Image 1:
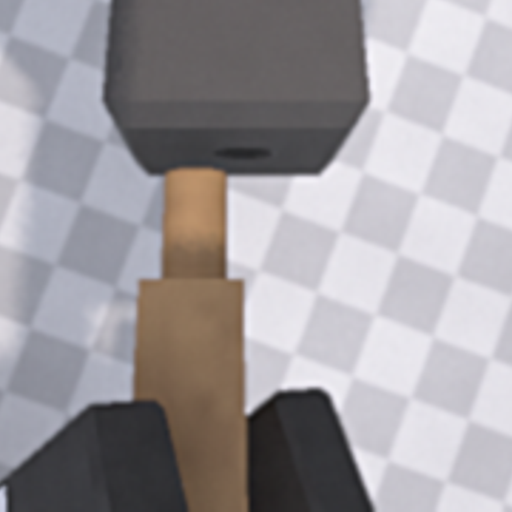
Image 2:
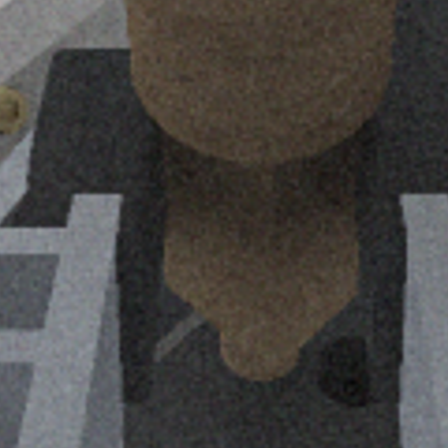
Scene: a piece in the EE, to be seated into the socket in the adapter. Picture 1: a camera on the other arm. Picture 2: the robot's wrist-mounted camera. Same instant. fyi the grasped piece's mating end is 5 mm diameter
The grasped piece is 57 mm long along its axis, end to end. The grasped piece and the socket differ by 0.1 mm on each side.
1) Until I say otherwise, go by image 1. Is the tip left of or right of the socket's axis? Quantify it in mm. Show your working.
Tip at (195, 174), socket at (244, 153)
Gap along the axis ≈ 2.4 mm
Pushed straight in, it lands at (196, 142)
Its miss has a component of 47.5 px left
Scale that way ≈ 11.9 px/mm
Offset = 47.5 / 11.9 = 4.0 mm
So: Left, 4.0 mm
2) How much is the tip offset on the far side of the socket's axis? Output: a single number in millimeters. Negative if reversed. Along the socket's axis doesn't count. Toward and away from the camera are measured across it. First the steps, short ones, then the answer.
Image 1: tip at (195, 174), socket at (244, 153)
Image 2: tip at (260, 347), socket at (355, 370)
Let g be the gap along the axis, d the offset away from image 1's camera, and s the offset to the right in image 1
s ≈ -4.0 mm
In image 1 it looks 1.5 mm out along the axis: 0.98 g + 0.18 d + 0.01 s = 1.5
In image 2 it looks -6.2 mm across the axis (right is positive): 0.79 d + 0.61 s = -6.2
Solving: g = 2.4 mm, d = -4.8 mm
So: -4.8
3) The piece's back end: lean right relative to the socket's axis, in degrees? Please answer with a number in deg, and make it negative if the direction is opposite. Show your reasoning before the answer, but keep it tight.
Tip at (195, 174)
10 mm back along its center line: (192, 323)
If it were straight, that would be at (192, 323)
The difference has a component of 0.0 px left
At about 13.8 px/mm, that's 0.0 / 13.8 = 0.0 mm
Its back end leans asin(0.0 / 10) = 0° that way
So: 0
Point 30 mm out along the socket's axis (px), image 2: (381, 98)
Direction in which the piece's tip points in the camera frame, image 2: [0.00, 0.55, 0.84]
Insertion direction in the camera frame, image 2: [0.00, 0.55, 0.84]
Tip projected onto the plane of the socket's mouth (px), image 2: (260, 365)
